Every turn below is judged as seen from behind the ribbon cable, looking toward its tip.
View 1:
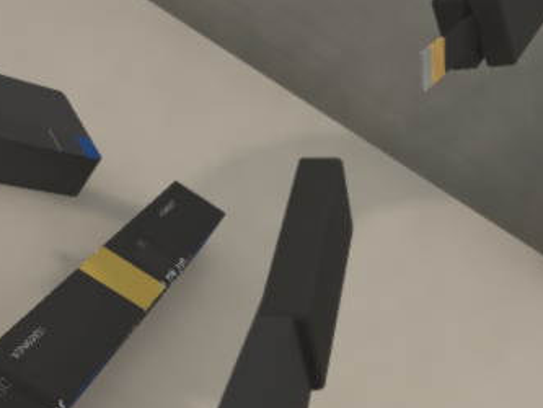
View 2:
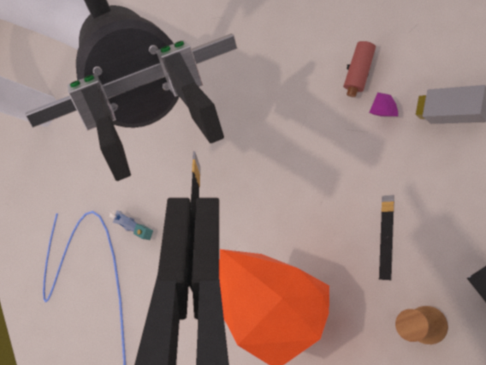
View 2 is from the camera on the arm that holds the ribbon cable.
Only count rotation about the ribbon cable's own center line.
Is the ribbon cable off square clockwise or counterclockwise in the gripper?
counterclockwise
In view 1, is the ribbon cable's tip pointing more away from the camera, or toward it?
toward
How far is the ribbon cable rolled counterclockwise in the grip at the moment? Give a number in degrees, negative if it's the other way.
+13
